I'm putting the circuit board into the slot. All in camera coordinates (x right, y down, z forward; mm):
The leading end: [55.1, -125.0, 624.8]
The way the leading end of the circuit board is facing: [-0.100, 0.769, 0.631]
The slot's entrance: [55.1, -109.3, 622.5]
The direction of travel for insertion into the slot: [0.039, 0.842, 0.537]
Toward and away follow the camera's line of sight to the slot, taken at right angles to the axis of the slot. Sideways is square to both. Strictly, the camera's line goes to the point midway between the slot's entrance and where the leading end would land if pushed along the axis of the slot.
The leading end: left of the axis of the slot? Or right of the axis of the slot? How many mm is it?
0.4 mm left
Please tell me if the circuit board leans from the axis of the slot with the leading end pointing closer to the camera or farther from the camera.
Farther
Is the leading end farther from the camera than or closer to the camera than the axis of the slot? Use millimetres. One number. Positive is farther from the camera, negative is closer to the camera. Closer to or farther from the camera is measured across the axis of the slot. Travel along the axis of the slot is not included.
10.4
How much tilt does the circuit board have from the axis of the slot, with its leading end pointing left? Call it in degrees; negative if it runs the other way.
8
